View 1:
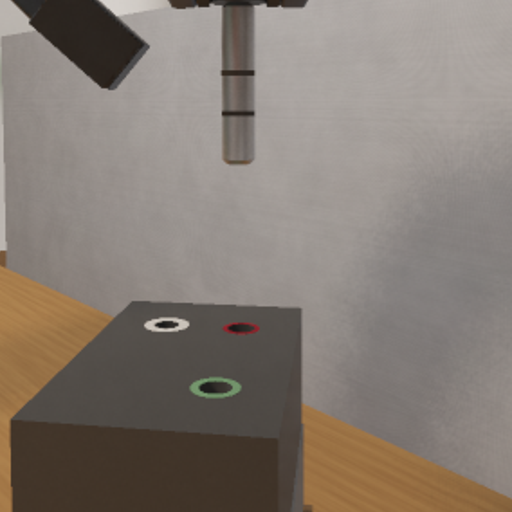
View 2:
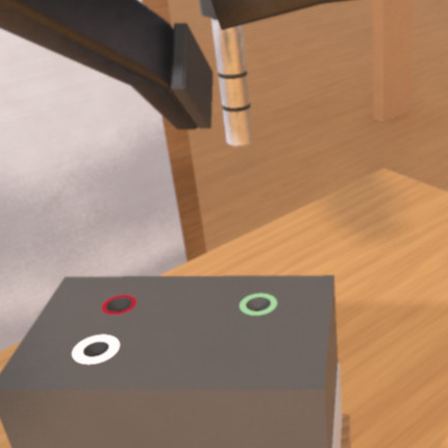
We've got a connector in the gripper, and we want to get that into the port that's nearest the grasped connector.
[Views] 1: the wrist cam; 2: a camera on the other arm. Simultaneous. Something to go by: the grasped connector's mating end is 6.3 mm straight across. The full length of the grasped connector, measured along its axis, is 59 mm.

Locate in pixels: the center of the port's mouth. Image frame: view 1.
[215, 387]
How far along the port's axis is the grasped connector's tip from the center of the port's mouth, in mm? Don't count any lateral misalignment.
43.2 mm
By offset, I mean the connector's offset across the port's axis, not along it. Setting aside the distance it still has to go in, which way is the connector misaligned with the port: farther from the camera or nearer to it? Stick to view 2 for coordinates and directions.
Farther
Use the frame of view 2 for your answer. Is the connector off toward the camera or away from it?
away
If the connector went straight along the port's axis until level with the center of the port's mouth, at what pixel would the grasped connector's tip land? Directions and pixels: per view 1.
[238, 387]
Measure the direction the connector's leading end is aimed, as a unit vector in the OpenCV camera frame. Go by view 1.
[0.00, 1.00, 0.07]
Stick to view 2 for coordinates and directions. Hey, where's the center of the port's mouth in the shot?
[258, 304]
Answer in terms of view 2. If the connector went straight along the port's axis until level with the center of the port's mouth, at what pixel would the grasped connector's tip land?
[257, 294]
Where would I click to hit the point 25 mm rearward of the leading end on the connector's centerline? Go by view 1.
[238, 30]
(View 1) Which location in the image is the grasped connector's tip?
[238, 163]
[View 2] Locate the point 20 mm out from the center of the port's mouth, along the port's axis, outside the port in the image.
[250, 238]
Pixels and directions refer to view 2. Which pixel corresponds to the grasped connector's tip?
[240, 143]
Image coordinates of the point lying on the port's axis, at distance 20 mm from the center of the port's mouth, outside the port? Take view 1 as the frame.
[215, 285]
